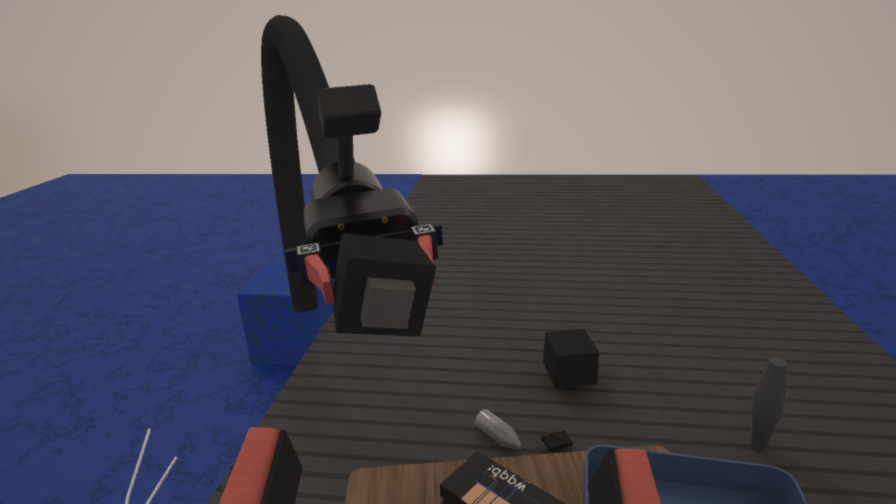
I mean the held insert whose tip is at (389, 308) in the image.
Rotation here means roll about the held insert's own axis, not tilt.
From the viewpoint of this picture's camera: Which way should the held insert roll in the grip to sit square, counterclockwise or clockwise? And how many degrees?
counterclockwise, 16.8°

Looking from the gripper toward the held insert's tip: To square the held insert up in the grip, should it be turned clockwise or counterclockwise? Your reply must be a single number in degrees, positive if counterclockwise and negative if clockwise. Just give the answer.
-16.8
